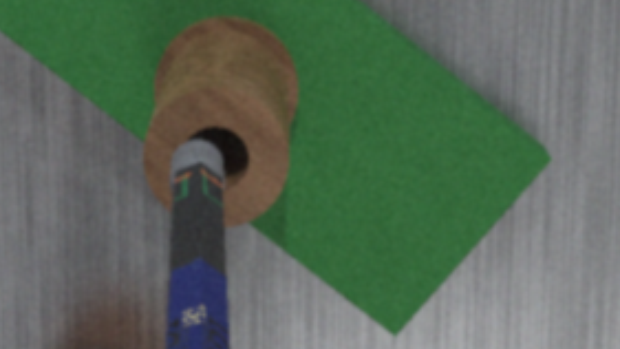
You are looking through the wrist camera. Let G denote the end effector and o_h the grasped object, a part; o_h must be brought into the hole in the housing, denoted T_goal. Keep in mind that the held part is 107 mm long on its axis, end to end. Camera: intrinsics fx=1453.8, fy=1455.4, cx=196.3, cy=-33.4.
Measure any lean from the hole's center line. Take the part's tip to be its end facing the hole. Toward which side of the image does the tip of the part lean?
Left
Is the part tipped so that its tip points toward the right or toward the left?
Its tip points toward the left.
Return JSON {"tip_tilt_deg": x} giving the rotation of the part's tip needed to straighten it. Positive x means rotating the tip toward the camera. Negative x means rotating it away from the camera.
{"tip_tilt_deg": -2.8}
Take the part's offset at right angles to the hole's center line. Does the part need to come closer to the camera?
Yes.
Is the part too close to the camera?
No.
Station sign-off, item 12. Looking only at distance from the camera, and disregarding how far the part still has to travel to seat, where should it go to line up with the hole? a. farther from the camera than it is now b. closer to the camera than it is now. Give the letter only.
b
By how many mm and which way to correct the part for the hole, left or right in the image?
3 mm right
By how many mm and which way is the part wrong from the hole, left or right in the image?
3 mm left
